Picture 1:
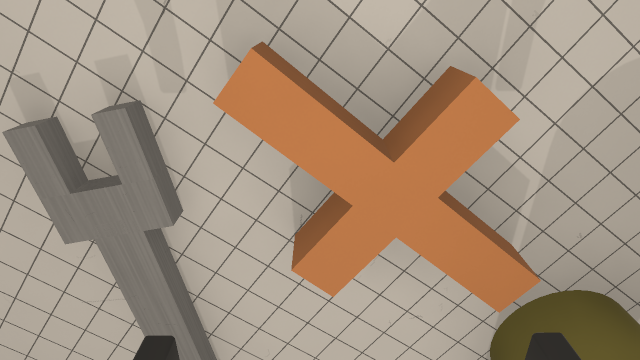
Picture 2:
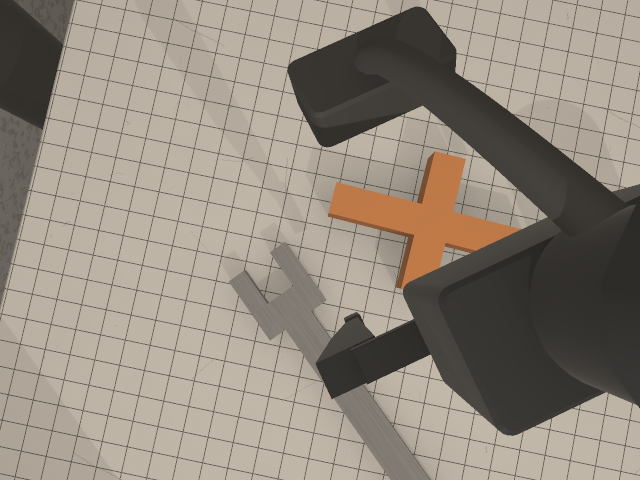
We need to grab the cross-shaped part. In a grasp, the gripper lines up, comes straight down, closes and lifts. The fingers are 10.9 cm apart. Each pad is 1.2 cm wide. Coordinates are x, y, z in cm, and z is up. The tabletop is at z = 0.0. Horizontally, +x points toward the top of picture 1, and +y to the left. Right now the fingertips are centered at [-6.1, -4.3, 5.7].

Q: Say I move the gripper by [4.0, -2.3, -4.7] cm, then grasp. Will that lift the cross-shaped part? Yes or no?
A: Yes

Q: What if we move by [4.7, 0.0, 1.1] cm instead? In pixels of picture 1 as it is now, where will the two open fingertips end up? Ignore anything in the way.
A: [131, 245] and [596, 241]

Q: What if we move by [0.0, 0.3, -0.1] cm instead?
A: [170, 350] and [516, 347]

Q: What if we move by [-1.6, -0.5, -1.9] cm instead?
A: [214, 339] and [503, 337]
